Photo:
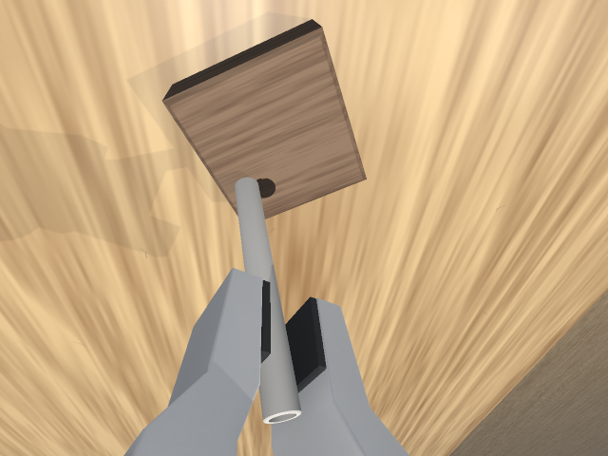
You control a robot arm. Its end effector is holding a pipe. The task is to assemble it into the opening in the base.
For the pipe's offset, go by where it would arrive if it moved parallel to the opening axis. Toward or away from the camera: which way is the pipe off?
Toward the camera
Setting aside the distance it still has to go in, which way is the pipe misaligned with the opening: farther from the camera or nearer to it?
Nearer
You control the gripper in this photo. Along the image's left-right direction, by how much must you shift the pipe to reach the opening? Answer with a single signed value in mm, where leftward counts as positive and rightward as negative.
-5.6 mm
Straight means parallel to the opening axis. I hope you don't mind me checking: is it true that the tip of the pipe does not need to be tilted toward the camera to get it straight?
Yes
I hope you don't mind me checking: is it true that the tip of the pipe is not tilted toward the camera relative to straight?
No
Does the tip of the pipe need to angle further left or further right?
Further right
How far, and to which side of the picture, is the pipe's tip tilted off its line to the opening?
5.1° to the left
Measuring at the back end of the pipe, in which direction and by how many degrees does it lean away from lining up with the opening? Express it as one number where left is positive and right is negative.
-5.1°
